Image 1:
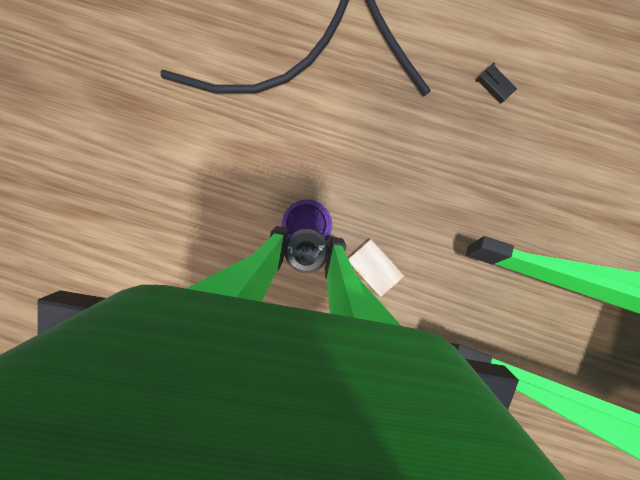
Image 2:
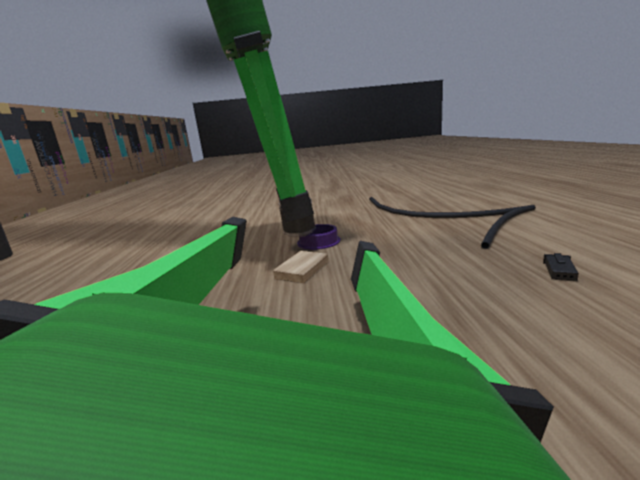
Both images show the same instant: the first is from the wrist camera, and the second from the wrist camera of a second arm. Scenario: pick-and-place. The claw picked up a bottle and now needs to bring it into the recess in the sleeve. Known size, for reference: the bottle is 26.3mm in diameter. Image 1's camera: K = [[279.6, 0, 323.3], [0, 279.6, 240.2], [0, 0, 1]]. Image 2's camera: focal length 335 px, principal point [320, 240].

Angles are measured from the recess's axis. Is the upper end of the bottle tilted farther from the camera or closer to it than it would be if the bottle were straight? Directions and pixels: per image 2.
closer
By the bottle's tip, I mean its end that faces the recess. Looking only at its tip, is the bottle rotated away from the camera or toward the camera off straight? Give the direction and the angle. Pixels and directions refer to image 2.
Away from the camera, 4.1°
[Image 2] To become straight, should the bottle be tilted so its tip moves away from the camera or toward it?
It should be tilted so its tip moves toward the camera.
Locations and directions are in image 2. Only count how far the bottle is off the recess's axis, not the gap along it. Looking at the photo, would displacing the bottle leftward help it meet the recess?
No
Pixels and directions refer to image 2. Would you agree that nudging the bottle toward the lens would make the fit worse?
Yes
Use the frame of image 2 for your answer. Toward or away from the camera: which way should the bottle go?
Away from the camera
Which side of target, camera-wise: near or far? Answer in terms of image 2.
Near.
